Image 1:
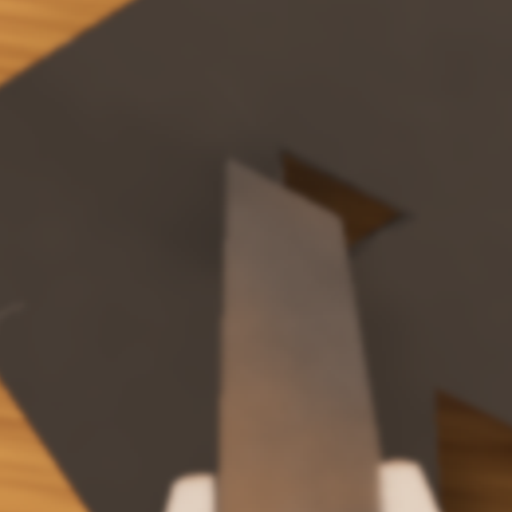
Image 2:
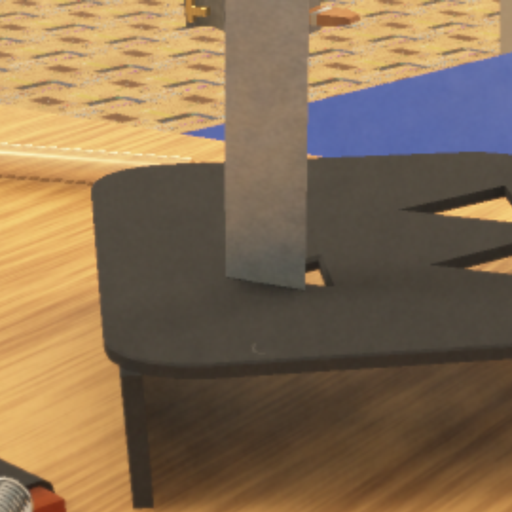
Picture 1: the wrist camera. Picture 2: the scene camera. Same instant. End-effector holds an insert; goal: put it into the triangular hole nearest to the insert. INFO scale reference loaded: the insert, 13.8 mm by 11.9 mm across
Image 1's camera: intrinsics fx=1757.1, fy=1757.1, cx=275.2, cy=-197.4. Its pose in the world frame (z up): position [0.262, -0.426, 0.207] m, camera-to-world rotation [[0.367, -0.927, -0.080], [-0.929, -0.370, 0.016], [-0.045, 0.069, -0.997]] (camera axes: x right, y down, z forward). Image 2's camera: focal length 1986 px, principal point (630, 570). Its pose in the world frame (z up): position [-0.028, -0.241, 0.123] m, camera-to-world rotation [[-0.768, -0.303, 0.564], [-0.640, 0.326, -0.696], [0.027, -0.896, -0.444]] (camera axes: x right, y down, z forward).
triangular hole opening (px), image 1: (325, 220)
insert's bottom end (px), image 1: (265, 218)
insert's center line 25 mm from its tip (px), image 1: (269, 310)
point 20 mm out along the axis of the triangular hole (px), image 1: (322, 284)
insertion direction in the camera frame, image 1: [0.04, -0.07, 1.00]
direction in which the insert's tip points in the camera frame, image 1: [-0.02, -0.10, 0.99]
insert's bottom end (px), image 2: (276, 279)
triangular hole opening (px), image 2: (296, 271)
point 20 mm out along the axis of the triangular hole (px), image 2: (290, 148)
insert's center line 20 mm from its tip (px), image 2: (277, 152)
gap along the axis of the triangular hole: 0.6 mm
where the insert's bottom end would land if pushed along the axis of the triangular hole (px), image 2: (276, 283)
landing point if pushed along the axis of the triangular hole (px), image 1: (266, 217)
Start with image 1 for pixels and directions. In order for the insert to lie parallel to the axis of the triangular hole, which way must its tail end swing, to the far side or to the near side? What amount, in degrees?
near side, 1°
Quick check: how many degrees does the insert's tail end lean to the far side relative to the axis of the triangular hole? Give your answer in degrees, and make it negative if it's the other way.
1
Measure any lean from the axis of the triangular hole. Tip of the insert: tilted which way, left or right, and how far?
4° to the left
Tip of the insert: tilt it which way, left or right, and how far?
4° to the right
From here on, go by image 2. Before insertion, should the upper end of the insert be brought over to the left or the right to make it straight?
left
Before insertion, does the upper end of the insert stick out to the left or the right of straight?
right
